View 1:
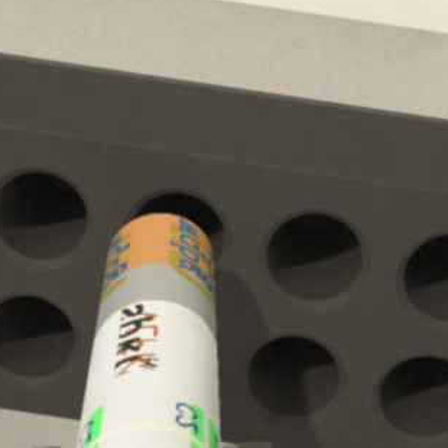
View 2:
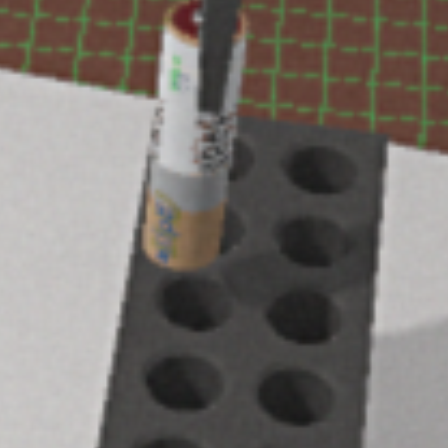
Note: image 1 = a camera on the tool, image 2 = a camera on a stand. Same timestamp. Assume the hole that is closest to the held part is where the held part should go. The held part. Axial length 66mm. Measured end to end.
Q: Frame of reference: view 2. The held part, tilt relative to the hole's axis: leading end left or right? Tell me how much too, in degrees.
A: Left, 1°

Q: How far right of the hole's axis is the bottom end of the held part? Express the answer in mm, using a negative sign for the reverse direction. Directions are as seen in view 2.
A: -5

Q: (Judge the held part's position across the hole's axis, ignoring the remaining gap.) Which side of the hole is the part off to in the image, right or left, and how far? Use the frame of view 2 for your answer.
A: Left, 5 mm

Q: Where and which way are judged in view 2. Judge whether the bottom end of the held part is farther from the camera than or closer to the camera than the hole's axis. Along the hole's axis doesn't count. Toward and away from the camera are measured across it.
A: Closer

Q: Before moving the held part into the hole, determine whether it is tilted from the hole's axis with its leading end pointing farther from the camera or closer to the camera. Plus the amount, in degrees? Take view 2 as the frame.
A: Closer, 6°
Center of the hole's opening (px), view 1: (176, 240)
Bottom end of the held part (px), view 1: (160, 260)
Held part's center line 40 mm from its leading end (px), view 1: (151, 403)
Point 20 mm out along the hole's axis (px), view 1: (163, 292)
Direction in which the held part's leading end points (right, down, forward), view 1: [-0.05, -0.30, 0.95]
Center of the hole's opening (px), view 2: (197, 299)
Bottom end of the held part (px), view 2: (181, 246)
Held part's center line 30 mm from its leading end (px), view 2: (192, 146)
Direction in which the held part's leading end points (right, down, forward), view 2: [-0.09, 0.73, 0.68]
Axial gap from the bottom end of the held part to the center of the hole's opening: 18 mm
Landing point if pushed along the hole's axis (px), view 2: (176, 300)
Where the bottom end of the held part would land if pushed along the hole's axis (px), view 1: (173, 215)

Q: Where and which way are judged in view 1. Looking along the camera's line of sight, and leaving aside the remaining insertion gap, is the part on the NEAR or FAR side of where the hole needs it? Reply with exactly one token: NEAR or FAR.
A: NEAR

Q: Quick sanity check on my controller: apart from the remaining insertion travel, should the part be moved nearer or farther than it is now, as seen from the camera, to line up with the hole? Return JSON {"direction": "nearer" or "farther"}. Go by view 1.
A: {"direction": "farther"}

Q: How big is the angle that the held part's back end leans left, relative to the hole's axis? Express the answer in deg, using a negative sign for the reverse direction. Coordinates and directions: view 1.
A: -6

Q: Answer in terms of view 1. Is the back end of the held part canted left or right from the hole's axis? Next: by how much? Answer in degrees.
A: Right, 6°
